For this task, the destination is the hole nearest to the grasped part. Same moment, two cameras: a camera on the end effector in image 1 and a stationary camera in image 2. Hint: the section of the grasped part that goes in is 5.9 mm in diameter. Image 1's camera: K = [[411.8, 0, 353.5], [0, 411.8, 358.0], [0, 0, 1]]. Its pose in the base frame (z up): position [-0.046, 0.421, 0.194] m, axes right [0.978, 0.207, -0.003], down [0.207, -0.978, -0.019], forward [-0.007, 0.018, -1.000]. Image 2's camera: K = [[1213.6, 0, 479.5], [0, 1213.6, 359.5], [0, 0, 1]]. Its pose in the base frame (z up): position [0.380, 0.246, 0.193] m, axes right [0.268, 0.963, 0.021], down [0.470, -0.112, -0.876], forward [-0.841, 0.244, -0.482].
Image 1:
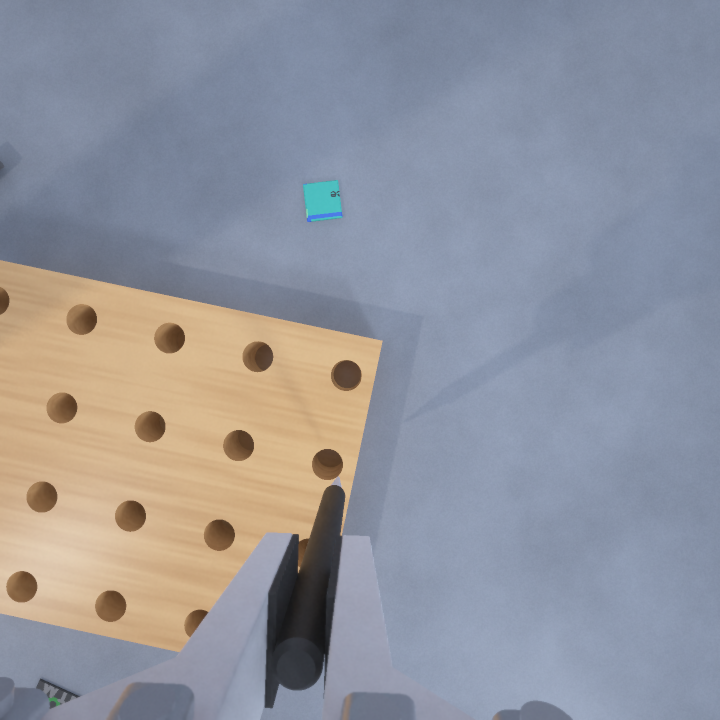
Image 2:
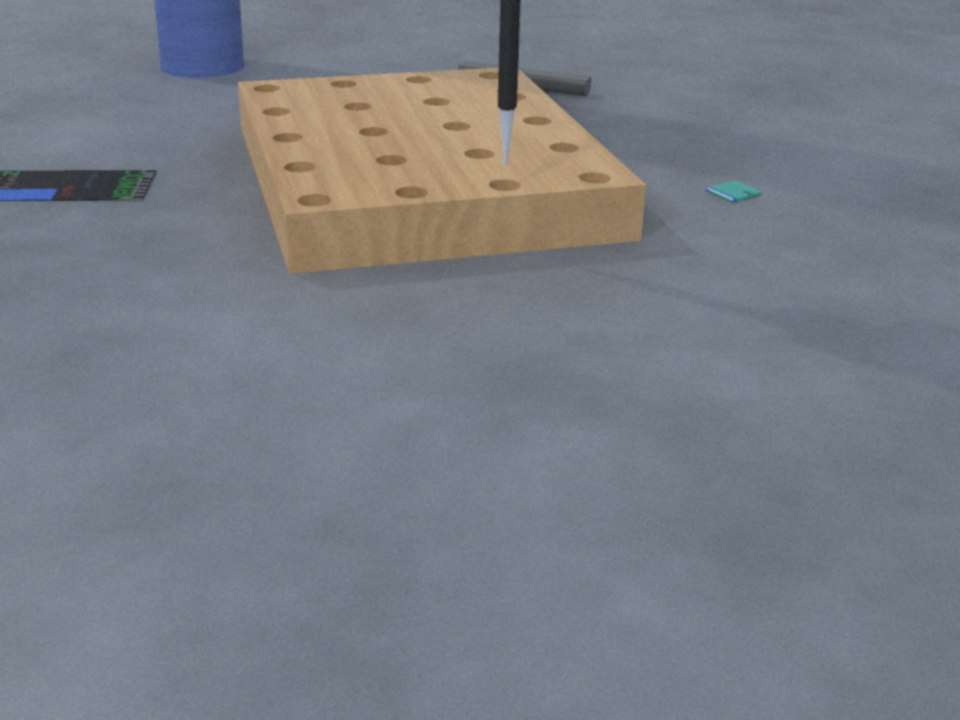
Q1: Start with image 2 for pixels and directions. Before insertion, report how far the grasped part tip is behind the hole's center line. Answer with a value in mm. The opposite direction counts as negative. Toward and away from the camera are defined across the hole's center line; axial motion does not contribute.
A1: -6
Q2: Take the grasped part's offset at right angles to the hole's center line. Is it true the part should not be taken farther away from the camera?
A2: No
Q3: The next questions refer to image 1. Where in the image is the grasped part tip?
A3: (338, 478)
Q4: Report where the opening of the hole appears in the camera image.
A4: (327, 464)
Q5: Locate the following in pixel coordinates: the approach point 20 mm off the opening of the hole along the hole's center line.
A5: (323, 477)
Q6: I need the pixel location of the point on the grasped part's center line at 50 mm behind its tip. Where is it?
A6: (327, 527)
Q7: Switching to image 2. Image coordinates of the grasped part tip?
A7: (505, 164)
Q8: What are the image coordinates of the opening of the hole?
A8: (504, 185)
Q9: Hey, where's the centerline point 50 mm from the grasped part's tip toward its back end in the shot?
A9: (509, 32)
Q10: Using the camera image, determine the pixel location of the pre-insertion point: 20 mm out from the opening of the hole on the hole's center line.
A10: (506, 135)
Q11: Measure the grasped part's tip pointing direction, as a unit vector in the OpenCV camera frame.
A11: [-0.02, 0.88, 0.47]
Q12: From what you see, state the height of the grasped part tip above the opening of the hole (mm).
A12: 10 mm
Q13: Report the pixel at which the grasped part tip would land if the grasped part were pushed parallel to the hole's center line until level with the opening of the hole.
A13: (504, 190)
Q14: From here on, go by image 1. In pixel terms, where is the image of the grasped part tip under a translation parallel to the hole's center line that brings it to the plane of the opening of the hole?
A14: (339, 471)
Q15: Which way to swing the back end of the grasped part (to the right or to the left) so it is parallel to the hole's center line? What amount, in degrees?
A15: Right, 1 deg
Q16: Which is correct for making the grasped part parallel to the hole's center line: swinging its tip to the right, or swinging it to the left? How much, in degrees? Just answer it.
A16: Left, 1 deg
